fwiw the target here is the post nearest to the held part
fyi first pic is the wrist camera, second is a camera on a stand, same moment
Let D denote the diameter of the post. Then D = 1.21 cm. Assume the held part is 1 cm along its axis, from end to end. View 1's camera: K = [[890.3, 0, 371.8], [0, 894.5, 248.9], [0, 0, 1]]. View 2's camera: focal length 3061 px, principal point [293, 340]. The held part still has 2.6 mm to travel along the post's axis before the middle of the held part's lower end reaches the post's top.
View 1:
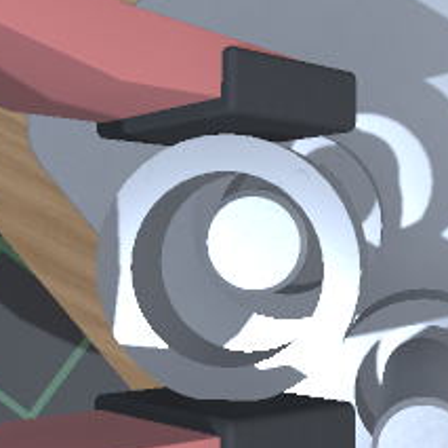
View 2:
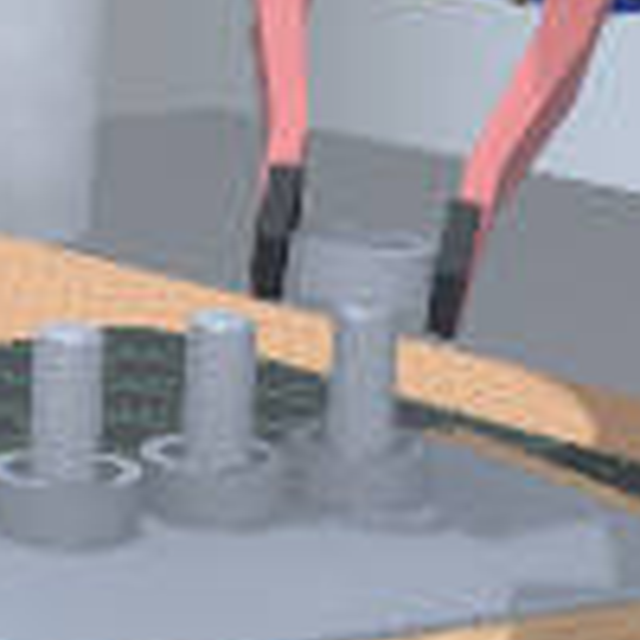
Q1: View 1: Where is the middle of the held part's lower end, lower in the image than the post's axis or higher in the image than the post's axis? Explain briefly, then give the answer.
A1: Leading end at [247, 263], post at [253, 243]
Gap along the axis ≈ 2.6 mm
Pushed straight on, it lands at [252, 260]
Its miss has a component of 16.8 px toward the bottom of the picture
Scale that way ≈ 8.79 px/mm
Offset = 16.8 / 8.79 = 1.9 mm
Final answer: lower
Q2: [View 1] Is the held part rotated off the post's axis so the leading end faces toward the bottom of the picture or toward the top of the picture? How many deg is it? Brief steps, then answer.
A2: Leading end at [247, 263]
10 mm back along its center line: [225, 270]
If it were straight, that would be at [228, 275]
The difference has a component of 5.6 px toward the top of the picture
At about 9.99 px/mm, that's 5.6 / 9.99 = 0.6 mm
Its back end leans asin(0.6 / 10) = 3° that way, so its leading end points toward the bottom of the picture
Final answer: 3° down
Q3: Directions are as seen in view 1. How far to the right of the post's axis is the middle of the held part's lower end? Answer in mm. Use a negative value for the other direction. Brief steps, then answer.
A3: Leading end at [247, 263], post at [253, 243]
Gap along the axis ≈ 2.6 mm
Pushed straight on, it lands at [252, 260]
Its miss has a component of 1.6 px to the left
Scale that way ≈ 8.72 px/mm
Offset = 1.6 / 8.72 = 0.2 mm
Final answer: -0.2
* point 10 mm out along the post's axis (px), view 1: [235, 253]
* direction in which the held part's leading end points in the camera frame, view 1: [0.08, -0.05, 1.00]
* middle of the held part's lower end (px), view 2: [358, 291]
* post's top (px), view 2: [367, 306]
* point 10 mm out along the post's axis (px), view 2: [371, 252]
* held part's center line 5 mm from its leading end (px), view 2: [361, 264]
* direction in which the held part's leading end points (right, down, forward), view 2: [-0.12, 0.97, 0.19]
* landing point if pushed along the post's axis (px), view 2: [357, 305]
